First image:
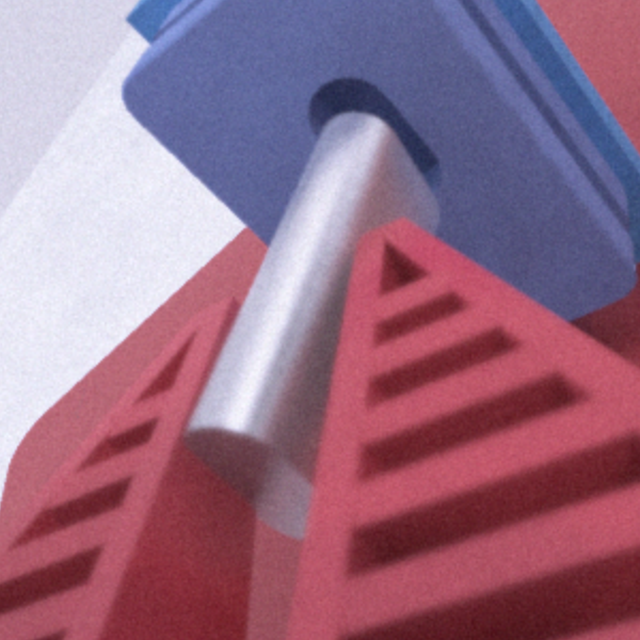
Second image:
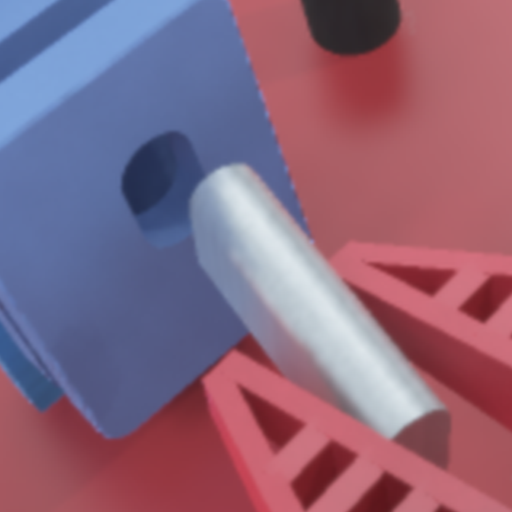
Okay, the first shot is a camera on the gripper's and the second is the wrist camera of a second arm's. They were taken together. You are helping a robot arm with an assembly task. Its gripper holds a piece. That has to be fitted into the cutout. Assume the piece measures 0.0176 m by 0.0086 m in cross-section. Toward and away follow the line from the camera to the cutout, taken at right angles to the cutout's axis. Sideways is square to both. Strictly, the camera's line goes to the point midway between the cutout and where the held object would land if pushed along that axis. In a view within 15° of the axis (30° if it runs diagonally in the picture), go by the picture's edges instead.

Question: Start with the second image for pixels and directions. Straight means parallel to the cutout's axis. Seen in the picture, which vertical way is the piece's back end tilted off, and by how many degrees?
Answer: Down, 9°

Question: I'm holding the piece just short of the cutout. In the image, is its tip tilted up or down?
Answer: Up

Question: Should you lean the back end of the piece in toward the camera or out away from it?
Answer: away

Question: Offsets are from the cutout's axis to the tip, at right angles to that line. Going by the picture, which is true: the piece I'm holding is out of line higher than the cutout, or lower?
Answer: higher

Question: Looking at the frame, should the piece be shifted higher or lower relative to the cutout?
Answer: Lower

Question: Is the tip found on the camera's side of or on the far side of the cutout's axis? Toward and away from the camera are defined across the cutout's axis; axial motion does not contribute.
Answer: far side

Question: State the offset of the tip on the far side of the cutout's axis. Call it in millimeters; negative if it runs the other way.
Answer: 0.6

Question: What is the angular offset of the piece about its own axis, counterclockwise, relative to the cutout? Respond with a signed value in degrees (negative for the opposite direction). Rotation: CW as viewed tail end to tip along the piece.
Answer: -9

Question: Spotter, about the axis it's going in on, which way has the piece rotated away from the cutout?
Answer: Clockwise
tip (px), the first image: (382, 178)
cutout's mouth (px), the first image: (376, 146)
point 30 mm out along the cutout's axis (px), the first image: (334, 324)
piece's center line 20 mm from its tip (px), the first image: (332, 315)
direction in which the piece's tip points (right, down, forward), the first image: [0.23, -0.75, 0.62]
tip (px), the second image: (226, 218)
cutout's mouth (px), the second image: (168, 191)
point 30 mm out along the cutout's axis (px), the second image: (337, 341)
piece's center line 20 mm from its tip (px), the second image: (319, 337)
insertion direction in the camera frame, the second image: [-0.71, -0.56, 0.42]
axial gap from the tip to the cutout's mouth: 8.3 mm
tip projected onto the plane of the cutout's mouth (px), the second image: (182, 180)
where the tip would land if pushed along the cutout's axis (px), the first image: (391, 137)

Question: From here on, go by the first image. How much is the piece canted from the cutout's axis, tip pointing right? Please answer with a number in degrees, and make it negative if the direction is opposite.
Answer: 5

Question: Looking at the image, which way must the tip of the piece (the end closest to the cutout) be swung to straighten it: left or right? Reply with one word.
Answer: left

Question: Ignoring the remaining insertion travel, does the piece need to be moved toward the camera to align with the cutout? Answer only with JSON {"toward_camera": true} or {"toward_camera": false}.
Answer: {"toward_camera": false}

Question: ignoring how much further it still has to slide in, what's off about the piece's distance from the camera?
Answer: it's too close
